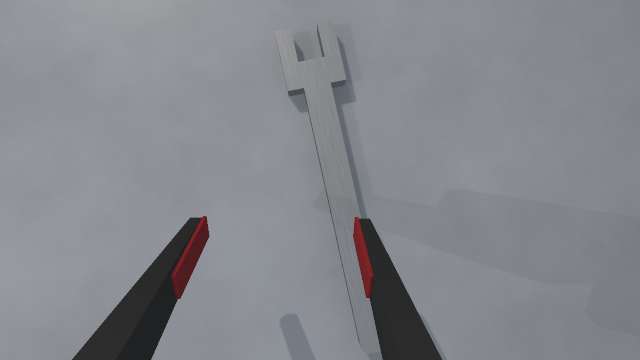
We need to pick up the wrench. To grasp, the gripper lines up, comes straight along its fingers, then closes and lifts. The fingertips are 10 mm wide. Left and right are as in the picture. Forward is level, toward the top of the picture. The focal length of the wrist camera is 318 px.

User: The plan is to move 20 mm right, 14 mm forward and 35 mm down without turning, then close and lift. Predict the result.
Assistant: It's held firmly, and lifts cleanly.

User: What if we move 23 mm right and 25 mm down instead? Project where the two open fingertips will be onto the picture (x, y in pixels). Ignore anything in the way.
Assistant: (270, 222) and (391, 222)

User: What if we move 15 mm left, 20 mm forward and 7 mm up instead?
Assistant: (166, 176) and (319, 177)

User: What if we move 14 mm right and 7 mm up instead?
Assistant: (238, 227) and (390, 228)

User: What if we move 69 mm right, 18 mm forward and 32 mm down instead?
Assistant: (359, 186) and (471, 188)

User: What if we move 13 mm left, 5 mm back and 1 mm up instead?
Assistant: (173, 237) and (322, 238)

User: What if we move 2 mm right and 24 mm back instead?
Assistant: (211, 283) and (358, 283)
